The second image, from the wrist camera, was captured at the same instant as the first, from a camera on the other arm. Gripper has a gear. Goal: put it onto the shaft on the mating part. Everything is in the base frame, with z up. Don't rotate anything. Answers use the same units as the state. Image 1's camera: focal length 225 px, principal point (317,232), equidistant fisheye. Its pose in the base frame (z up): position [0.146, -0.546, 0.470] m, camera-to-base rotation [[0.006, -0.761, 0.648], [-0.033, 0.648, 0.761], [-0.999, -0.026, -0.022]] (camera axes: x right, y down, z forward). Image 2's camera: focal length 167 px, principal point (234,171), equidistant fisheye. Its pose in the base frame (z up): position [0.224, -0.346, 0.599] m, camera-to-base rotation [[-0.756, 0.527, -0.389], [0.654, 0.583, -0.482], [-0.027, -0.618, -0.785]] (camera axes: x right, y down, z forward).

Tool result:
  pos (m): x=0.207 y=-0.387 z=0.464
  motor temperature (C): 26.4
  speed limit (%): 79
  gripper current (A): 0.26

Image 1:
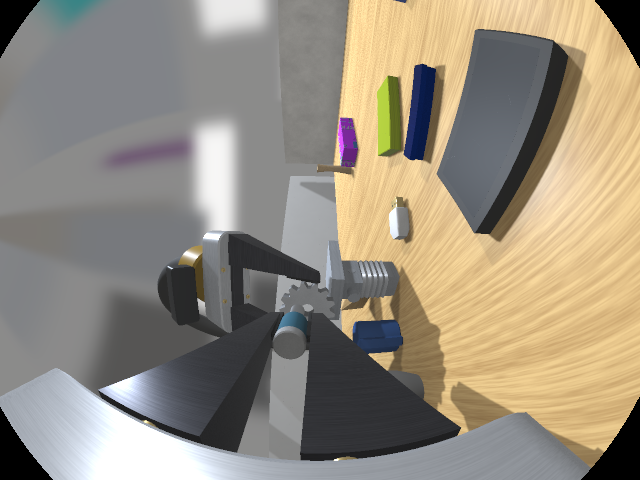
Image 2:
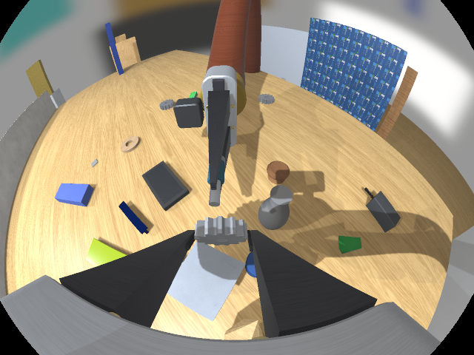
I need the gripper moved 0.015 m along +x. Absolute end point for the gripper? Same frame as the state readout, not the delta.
x=0.222 y=-0.387 z=0.464
